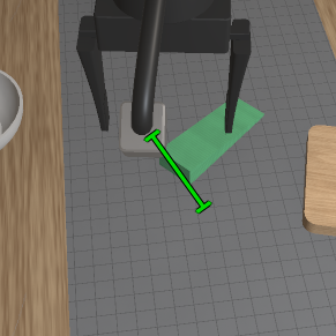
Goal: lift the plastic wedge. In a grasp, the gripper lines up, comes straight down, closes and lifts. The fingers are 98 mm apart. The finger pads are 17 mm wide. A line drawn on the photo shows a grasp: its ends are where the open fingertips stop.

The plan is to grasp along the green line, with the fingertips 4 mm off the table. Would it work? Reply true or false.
true
